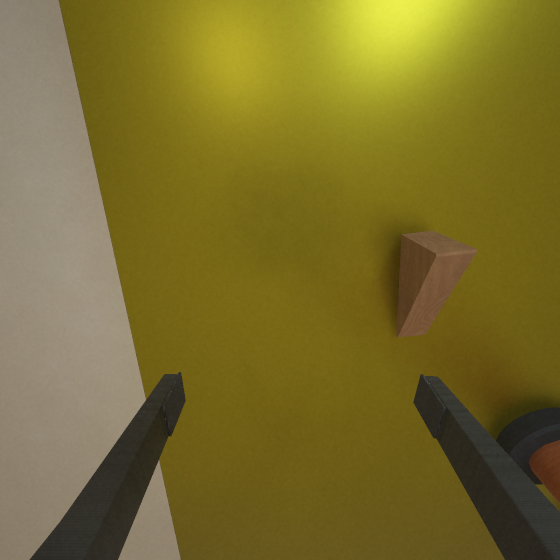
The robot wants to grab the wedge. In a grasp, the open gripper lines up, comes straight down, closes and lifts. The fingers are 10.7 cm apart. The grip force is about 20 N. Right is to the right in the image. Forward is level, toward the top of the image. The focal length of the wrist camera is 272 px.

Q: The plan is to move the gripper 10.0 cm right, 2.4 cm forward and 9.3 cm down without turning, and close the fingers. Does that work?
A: Yes.

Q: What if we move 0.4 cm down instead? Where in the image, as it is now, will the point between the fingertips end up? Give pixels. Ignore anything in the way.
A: [299, 381]

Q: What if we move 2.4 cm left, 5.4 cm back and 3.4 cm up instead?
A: [245, 546]

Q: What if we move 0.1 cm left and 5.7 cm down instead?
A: [292, 321]

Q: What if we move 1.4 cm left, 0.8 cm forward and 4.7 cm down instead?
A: [272, 319]

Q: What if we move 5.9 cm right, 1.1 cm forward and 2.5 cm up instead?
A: [469, 415]

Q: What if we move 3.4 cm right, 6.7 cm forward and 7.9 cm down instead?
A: [349, 211]

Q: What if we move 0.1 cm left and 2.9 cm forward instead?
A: [300, 333]
